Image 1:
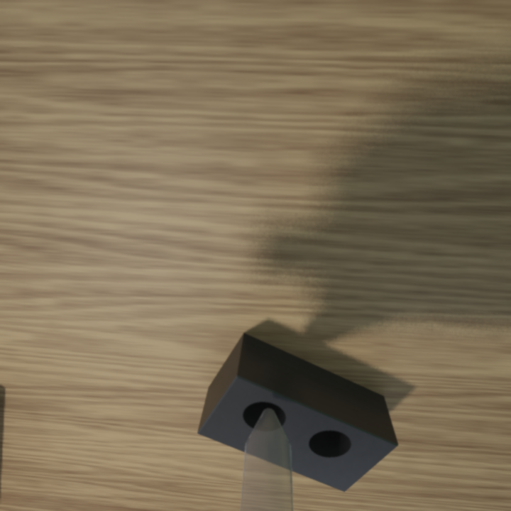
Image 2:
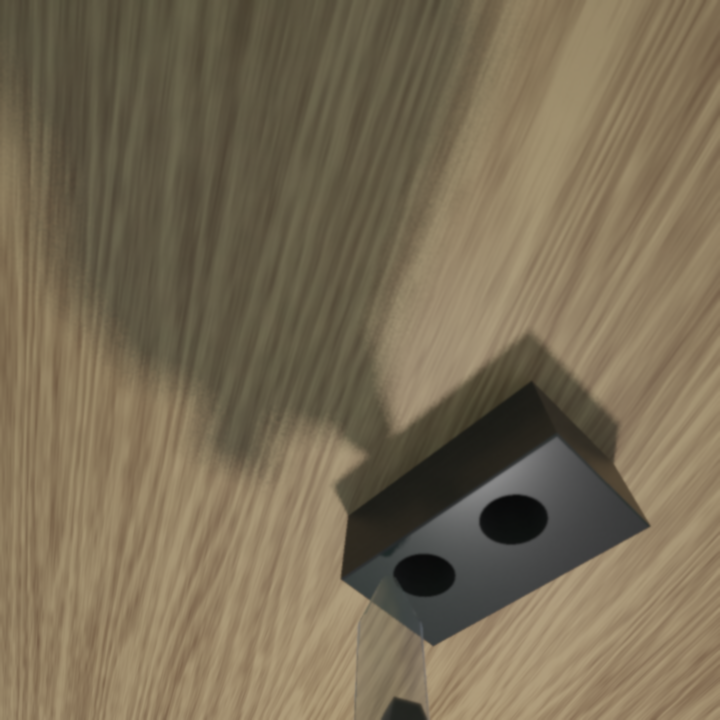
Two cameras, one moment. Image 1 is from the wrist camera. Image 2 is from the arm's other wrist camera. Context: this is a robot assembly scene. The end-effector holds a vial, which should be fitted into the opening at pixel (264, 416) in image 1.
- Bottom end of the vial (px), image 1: (268, 411)
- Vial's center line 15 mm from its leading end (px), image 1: (268, 453)
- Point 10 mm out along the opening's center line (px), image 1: (262, 441)
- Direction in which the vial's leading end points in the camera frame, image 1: [0.05, -0.48, 0.88]
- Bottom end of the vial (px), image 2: (388, 580)
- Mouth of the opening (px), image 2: (424, 575)
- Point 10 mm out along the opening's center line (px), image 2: (426, 610)
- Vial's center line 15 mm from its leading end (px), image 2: (390, 637)
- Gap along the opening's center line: 5.9 mm
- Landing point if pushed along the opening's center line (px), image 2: (389, 561)
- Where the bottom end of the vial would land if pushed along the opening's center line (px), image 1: (269, 398)
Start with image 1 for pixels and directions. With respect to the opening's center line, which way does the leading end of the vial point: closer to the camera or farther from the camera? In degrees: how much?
1° closer
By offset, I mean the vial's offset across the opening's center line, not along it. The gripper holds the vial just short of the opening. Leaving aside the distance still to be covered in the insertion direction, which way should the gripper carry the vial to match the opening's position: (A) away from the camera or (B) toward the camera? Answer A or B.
A
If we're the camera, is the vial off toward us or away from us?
toward us
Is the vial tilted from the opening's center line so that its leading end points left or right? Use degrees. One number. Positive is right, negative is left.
-1
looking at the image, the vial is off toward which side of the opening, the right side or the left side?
the right side
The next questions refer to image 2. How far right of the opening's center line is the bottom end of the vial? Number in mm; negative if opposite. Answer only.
-8.8
